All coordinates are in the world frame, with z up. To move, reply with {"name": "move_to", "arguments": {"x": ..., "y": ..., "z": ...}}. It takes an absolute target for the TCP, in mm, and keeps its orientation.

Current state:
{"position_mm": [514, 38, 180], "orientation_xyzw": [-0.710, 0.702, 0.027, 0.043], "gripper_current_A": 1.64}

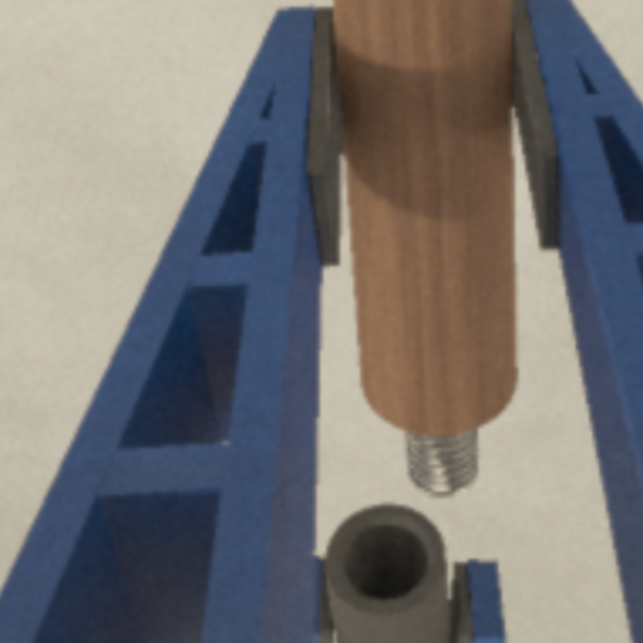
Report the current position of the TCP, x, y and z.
[514, 38, 180]
